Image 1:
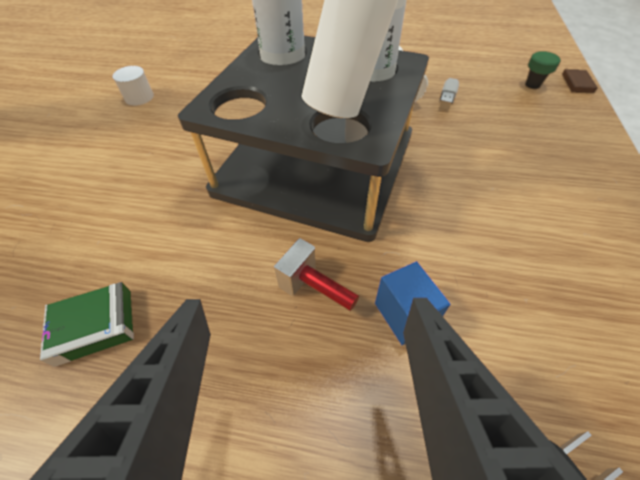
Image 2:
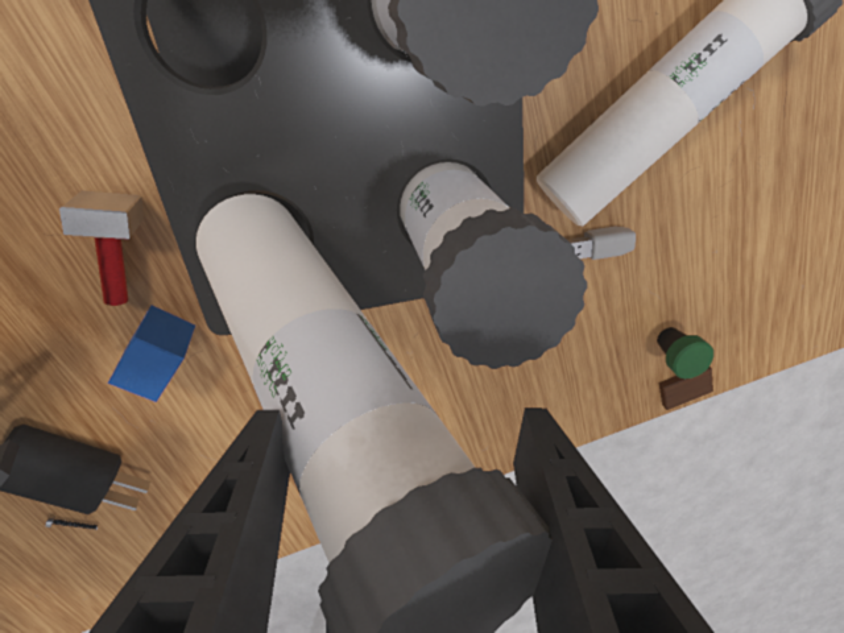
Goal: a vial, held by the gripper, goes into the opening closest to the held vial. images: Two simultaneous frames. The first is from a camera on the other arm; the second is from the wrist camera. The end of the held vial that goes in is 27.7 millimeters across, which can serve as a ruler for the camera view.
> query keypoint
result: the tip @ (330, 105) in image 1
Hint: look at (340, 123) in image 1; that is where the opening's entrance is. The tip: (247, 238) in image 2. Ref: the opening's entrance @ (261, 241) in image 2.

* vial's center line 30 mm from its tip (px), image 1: (350, 36)
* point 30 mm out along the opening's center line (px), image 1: (342, 62)
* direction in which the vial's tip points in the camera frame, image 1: [-0.27, 0.72, 0.64]
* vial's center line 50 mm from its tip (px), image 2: (307, 344)
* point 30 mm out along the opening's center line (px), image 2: (253, 283)
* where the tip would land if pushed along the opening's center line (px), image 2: (250, 227)
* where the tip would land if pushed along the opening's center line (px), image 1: (329, 123)
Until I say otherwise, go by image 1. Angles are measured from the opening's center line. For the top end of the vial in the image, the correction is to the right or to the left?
left
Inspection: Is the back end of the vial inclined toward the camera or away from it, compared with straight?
The back end is inclined 13° away from the camera.
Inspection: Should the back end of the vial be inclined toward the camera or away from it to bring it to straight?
The back end should be inclined 13° toward the camera.
